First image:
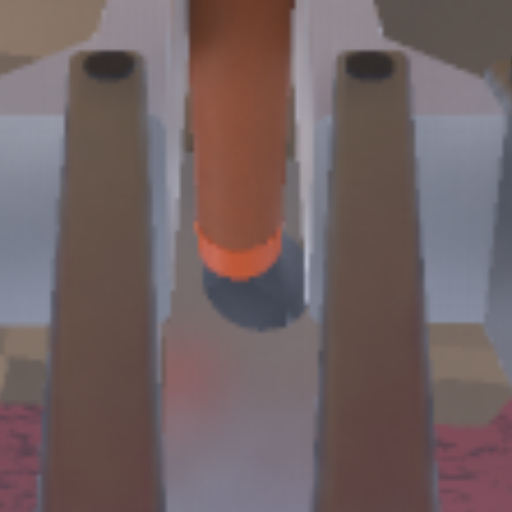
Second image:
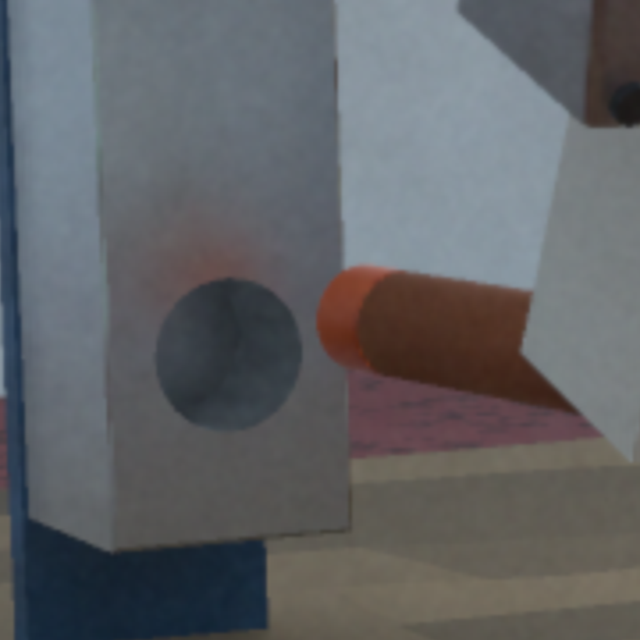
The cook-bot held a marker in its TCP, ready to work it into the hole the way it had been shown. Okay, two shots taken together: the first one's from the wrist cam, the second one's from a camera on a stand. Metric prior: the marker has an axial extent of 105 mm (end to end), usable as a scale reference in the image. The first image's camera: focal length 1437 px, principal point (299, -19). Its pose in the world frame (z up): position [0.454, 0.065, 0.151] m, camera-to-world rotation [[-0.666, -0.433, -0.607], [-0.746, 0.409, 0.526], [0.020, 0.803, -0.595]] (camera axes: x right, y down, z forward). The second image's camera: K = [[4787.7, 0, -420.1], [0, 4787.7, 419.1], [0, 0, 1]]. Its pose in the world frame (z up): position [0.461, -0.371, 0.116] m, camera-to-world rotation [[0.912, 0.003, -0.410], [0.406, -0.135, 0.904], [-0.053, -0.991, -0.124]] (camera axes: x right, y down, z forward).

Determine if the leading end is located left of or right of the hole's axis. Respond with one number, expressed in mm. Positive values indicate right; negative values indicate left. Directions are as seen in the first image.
-5.0

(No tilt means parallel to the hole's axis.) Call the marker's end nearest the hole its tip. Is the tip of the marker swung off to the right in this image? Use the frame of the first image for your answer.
Yes.

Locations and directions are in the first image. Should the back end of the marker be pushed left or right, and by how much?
Right, 10°

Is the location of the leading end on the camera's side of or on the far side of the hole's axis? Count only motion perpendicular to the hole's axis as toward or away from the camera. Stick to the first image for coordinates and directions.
camera's side

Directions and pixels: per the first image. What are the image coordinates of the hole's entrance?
(258, 276)

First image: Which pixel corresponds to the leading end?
(239, 243)

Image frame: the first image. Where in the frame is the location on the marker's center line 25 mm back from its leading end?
(239, 161)

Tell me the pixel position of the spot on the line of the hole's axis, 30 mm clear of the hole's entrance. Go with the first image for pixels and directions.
(293, 196)

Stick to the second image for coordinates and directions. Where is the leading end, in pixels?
(358, 317)

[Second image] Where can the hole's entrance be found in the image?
(228, 355)

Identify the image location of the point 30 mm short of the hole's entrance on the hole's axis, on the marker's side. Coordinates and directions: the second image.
(313, 378)

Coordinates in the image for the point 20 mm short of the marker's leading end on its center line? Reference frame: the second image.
(446, 332)

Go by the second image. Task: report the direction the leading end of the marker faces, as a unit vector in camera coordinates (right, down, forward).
[-0.38, -0.11, 0.92]

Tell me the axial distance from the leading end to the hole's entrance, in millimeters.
25.8

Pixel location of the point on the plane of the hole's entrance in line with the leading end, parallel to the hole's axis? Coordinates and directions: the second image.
(284, 299)

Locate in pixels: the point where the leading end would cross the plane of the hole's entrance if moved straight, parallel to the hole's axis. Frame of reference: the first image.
(213, 309)
